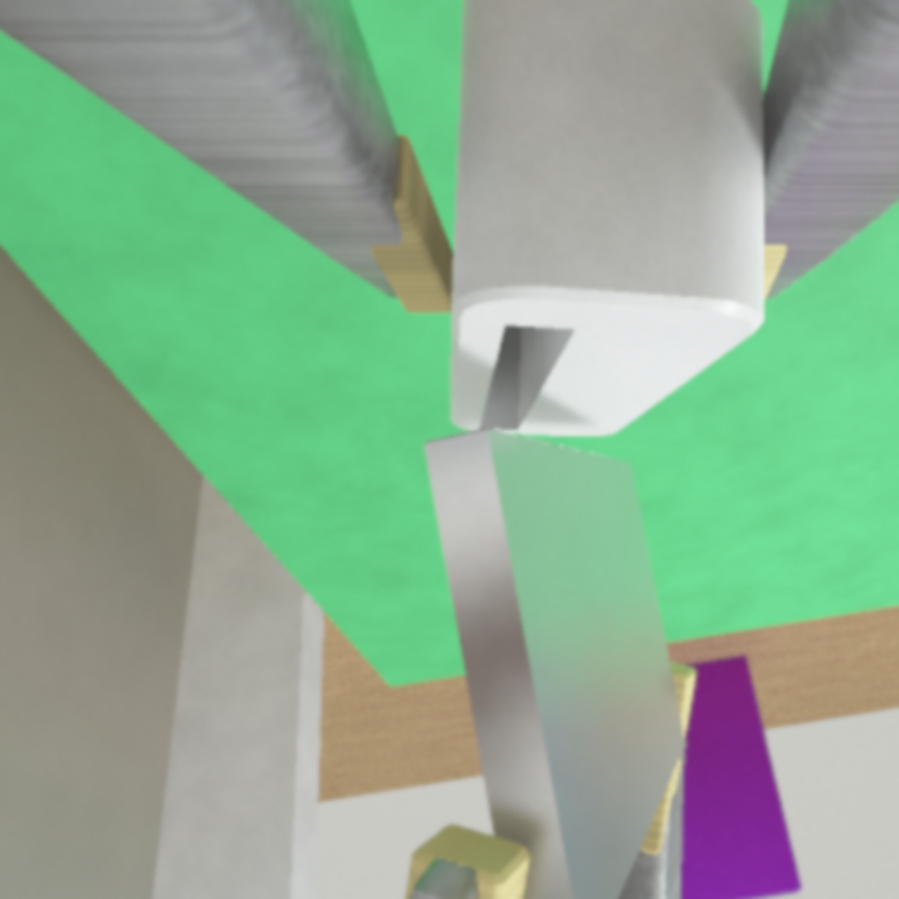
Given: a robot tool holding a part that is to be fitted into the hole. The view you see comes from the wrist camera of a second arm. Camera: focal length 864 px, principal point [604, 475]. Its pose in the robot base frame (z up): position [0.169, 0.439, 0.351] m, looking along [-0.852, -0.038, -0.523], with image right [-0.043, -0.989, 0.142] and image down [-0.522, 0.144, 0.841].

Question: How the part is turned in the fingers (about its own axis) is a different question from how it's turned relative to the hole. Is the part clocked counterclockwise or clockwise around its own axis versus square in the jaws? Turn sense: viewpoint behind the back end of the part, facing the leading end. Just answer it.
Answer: clockwise

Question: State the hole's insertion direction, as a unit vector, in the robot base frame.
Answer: [0.44, -0.16, -0.88]

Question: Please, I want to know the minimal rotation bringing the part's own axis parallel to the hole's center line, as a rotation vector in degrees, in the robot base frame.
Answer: [-11, 1, -5]

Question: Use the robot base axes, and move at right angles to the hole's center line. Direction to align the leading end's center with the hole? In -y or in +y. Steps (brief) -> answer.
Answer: Move right ≈ -5.3 mm, along [-0.13, -0.98, 0.12]
Move away from the camera ≈ 5.2 mm, along [-0.89, 0.06, -0.45]
y: -5.3 × -0.98 + 5.2 × 0.06 = 5.5 mm
Answer: +y

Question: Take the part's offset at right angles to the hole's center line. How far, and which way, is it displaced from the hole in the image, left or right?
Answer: 5.3 mm right

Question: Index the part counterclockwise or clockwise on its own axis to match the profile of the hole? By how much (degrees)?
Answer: clockwise, 23°

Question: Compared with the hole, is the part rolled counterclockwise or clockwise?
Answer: counterclockwise

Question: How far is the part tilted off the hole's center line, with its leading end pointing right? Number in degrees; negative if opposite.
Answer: -12

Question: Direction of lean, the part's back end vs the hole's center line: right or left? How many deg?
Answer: right, 12°

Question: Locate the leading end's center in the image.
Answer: [558, 454]

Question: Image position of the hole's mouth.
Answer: [513, 393]

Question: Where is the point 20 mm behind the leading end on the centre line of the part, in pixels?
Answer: [591, 630]

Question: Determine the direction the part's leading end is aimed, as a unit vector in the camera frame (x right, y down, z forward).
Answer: [-0.19, -0.98, 0.07]

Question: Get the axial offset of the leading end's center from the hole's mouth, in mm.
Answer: 7.8 mm

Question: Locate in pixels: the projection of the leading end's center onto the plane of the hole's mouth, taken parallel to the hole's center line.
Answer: [559, 386]

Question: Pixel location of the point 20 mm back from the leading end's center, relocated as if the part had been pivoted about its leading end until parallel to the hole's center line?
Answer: [554, 634]
